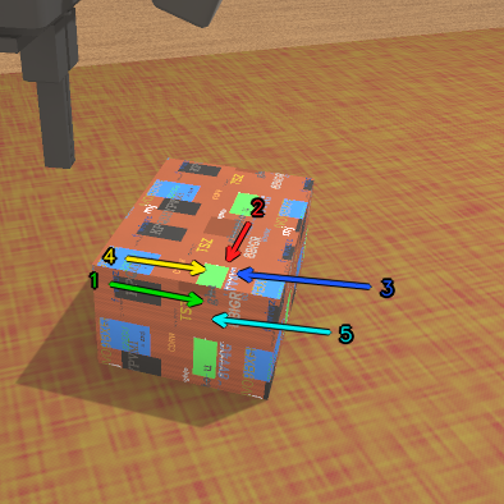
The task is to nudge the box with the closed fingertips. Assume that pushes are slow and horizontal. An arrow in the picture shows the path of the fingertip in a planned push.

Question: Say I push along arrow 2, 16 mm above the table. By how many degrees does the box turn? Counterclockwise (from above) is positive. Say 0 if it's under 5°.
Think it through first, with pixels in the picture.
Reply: The push goes from [248, 223] to [228, 259].
In the picture, it goes mostly down.
The center of mass is at [212, 265]. Projected to the push's height, it's at [211, 291].
The push's line passes through the center of mass.
Pushing down, through the center of mass, slides it with almost no turn.
Answer: 0
